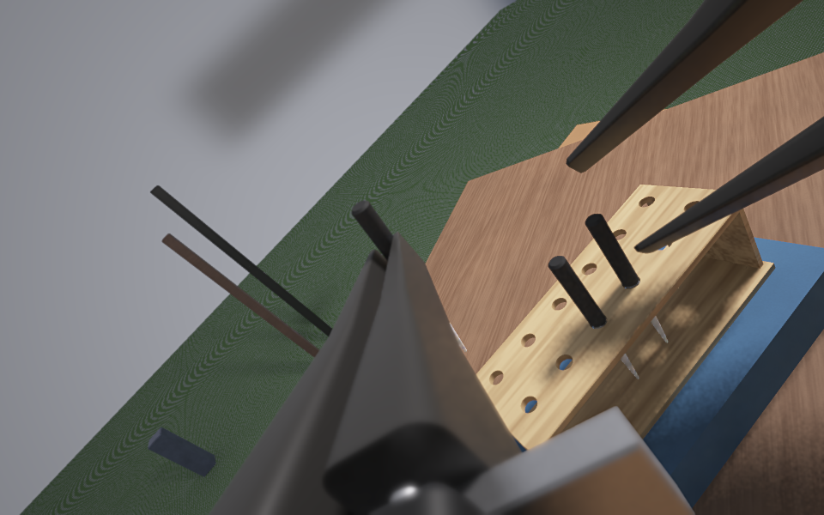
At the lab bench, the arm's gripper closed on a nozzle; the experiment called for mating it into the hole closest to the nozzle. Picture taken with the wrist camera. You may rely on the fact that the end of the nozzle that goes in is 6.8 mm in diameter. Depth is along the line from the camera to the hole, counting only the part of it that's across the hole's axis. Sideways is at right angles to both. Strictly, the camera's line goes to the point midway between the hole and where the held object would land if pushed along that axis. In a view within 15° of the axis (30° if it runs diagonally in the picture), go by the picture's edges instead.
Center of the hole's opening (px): (496, 377)
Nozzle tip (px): (465, 351)
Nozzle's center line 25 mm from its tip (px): (442, 319)
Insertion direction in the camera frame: [0.61, 0.65, 0.44]
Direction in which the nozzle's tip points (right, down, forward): [0.49, 0.69, 0.54]
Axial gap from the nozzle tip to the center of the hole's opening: 23.0 mm
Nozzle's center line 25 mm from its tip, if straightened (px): (435, 320)
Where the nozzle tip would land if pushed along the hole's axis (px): (490, 376)
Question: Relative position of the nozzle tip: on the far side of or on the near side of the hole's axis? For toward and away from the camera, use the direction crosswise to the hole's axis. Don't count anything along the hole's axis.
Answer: Far side
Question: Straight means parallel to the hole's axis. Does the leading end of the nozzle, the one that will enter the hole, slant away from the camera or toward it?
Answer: away
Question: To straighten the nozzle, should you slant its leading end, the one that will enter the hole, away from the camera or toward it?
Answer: toward
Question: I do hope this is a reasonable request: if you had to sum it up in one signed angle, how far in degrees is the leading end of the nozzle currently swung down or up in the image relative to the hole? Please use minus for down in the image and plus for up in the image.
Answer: -6°
